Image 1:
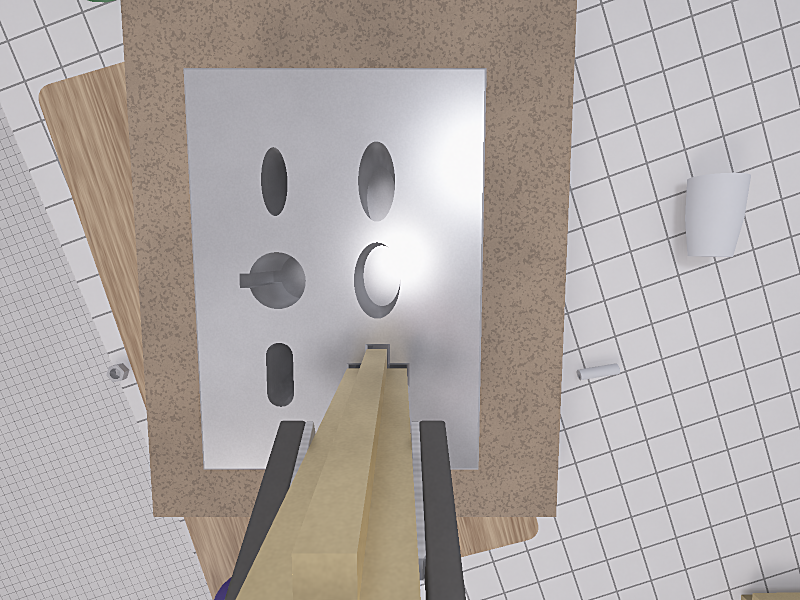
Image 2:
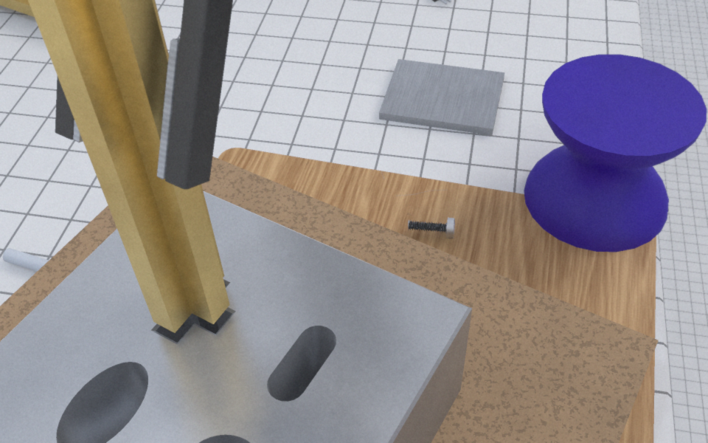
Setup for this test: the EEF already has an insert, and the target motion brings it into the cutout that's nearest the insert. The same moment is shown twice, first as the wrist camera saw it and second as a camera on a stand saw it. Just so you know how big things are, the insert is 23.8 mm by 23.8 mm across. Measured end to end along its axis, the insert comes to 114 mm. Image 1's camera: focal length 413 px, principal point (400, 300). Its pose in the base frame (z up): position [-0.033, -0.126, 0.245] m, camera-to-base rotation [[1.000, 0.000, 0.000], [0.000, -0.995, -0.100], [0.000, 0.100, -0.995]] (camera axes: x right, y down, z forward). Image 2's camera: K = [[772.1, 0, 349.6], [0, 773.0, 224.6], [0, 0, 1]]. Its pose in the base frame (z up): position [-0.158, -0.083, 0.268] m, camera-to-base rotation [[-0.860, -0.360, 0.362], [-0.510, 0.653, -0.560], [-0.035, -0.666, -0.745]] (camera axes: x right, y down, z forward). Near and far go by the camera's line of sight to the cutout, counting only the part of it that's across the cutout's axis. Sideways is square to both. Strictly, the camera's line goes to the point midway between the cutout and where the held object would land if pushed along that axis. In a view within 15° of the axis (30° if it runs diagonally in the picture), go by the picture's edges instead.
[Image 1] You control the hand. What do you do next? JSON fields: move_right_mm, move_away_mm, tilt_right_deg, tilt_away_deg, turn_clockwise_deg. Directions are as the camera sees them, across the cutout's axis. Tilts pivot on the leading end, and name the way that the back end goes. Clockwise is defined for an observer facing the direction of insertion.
{"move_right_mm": 0.1, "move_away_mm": -0.2, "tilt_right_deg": 0, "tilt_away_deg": 0, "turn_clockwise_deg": 0}
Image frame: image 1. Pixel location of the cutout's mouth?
(377, 375)
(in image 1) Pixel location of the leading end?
(376, 378)
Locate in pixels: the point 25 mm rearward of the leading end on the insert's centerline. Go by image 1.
(372, 399)
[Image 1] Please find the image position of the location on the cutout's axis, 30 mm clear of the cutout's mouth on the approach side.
(372, 400)
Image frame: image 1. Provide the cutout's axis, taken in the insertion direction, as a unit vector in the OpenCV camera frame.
[0.00, -0.10, 0.99]
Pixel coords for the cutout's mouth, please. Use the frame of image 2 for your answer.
(191, 305)
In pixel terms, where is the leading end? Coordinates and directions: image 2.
(189, 298)
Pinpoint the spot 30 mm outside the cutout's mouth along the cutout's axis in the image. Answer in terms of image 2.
(170, 241)
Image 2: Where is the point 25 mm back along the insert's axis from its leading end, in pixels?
(172, 243)
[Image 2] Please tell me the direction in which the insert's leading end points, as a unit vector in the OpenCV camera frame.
[0.03, 0.67, 0.74]
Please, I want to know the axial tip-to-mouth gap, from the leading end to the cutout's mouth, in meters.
0.0037 m
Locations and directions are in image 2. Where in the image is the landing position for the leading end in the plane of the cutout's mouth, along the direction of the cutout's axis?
(192, 305)
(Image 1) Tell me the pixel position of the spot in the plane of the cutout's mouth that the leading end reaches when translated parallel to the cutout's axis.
(377, 375)
